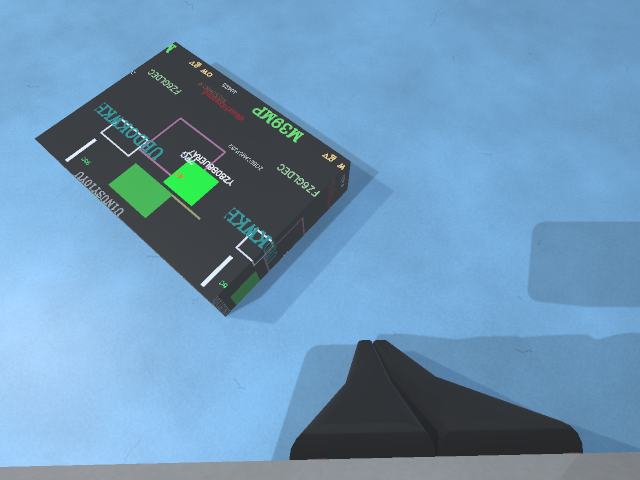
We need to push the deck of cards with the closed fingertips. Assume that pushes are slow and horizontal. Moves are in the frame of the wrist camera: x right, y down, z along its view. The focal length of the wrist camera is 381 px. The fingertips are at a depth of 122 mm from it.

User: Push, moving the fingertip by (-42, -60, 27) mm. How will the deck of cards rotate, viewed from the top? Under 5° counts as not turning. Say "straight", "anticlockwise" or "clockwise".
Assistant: anticlockwise

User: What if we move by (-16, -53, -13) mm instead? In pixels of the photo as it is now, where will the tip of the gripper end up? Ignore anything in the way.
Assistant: (324, 182)

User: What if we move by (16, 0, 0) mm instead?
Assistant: (420, 352)
